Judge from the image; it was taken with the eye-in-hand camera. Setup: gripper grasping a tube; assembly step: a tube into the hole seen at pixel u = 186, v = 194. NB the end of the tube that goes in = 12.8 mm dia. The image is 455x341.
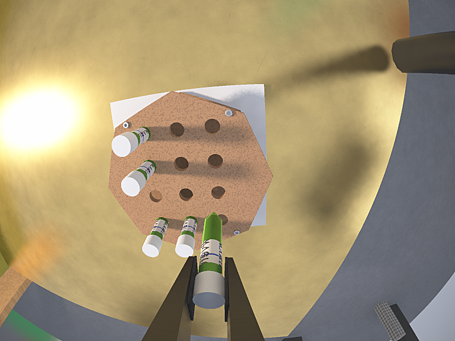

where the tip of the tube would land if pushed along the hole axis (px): (215, 193)
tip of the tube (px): (213, 213)
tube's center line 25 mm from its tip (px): (212, 233)
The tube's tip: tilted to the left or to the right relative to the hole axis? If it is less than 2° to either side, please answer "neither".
neither
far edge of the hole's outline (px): (185, 200)
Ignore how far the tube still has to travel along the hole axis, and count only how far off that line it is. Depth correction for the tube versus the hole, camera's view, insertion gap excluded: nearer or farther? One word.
farther
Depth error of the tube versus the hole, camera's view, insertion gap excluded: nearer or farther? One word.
nearer
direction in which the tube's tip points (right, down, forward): [-0.02, -0.35, 0.94]
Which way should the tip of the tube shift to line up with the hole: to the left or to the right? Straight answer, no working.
left
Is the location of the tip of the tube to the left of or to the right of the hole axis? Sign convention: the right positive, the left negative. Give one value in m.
0.0266
